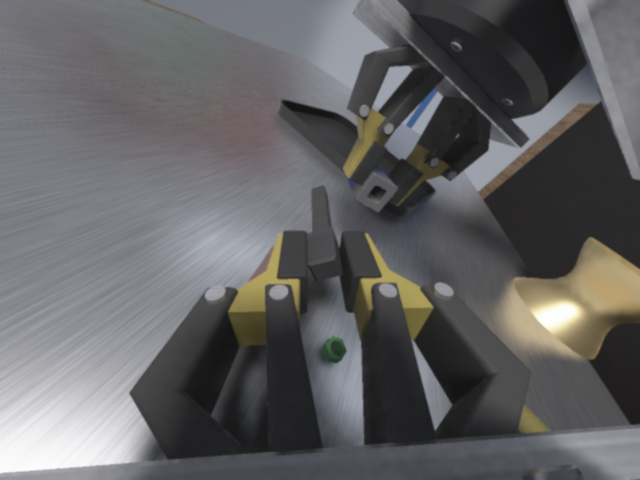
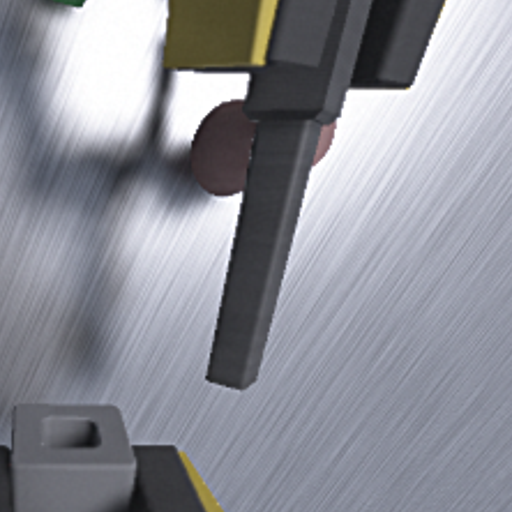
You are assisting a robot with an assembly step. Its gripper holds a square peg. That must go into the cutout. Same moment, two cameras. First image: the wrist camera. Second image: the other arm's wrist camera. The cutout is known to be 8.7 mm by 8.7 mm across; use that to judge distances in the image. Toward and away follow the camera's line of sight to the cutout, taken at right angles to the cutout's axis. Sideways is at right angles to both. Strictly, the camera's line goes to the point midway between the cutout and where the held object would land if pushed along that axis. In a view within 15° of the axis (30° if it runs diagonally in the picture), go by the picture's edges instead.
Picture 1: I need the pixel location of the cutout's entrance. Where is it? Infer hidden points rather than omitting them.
(376, 194)
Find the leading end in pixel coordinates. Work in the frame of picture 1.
(319, 192)
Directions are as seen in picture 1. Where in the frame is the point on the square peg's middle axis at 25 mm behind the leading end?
(321, 218)
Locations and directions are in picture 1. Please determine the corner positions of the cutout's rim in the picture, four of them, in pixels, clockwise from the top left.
(376, 184), (387, 191), (377, 203), (366, 197)
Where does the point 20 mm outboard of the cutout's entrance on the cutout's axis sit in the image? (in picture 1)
(388, 211)
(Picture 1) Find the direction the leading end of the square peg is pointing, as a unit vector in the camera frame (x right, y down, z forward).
[-0.04, -0.65, 0.76]
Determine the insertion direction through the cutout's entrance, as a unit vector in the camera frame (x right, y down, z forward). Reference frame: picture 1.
[-0.07, -0.60, 0.80]
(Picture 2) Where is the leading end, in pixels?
(230, 380)
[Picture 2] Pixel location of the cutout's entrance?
(70, 431)
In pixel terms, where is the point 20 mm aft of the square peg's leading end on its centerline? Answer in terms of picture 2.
(257, 264)
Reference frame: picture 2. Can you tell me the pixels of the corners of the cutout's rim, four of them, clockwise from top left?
(42, 417), (94, 418), (101, 447), (43, 447)
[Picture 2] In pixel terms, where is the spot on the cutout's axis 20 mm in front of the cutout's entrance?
(79, 304)
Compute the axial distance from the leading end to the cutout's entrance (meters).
0.0023
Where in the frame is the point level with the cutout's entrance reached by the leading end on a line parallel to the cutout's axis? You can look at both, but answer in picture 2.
(227, 391)
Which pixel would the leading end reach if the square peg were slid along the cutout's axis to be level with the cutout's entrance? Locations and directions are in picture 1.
(319, 190)
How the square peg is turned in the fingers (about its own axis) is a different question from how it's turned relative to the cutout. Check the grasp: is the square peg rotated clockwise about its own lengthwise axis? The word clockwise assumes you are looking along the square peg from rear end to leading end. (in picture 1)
no
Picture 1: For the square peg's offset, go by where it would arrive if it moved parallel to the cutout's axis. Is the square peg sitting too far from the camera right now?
No
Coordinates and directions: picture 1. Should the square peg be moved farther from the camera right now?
Yes
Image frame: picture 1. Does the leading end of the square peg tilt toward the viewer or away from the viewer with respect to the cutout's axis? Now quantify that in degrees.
3 degrees toward
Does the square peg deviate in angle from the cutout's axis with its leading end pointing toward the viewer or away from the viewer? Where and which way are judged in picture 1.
toward
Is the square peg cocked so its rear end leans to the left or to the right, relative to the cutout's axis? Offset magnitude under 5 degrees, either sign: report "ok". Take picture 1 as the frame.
ok
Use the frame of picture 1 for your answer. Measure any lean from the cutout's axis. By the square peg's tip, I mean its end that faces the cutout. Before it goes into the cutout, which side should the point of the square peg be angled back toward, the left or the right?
It should be angled back toward the left.
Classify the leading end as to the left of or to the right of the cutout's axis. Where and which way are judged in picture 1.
left
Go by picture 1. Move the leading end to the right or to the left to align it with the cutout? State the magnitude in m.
0.0287 m right
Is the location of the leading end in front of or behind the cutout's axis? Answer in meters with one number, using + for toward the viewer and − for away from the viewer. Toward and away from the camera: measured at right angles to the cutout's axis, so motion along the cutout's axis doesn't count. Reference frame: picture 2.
-0.0228
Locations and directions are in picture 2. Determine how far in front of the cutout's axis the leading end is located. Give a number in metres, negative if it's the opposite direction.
-0.0228
